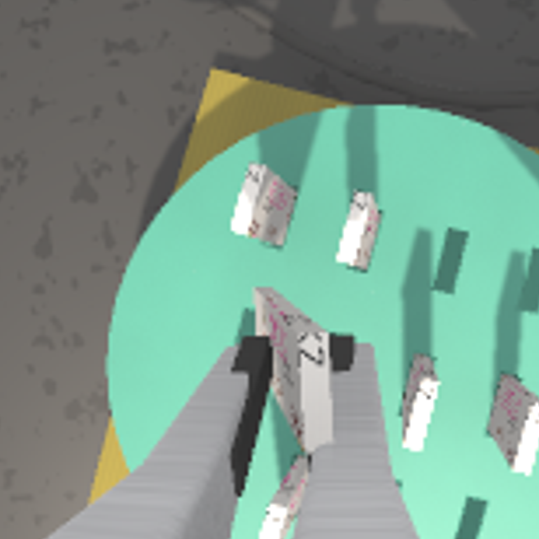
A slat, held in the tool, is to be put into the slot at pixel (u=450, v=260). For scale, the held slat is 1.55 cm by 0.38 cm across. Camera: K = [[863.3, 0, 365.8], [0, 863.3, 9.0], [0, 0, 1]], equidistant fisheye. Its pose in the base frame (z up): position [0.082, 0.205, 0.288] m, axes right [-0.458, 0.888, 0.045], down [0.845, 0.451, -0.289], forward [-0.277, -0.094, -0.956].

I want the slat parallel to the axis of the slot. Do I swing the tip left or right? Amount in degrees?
13° right
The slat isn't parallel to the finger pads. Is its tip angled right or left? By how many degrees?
13° left
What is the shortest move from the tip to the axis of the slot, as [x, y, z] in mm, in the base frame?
[-32.8, 31.2, 3.4]
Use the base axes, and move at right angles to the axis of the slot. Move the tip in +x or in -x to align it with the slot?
-x
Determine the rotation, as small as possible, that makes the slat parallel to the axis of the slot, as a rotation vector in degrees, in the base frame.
[14, 3, 0]
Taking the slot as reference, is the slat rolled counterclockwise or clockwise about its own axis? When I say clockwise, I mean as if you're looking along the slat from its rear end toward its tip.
counterclockwise
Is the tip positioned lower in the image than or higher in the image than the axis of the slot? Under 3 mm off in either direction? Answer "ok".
lower
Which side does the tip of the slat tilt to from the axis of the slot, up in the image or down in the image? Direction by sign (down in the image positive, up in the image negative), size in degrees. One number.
-4
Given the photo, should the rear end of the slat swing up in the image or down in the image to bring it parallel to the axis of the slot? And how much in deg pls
4° up
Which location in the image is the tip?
(263, 321)
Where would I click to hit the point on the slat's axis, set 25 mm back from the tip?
(274, 336)
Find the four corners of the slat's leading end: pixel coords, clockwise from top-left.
(253, 287), (271, 286), (273, 356), (256, 356)
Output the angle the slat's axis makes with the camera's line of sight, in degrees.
8
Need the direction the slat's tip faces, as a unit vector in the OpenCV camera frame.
[-0.19, 0.25, 0.95]
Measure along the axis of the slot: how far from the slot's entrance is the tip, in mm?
Can't tell exactly from nearly end-on: roughly 26 to 51 mm. A look from the side would settle it.
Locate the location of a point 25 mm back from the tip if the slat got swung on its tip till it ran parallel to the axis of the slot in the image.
(243, 327)
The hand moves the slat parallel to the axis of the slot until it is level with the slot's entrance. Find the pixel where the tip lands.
(290, 314)
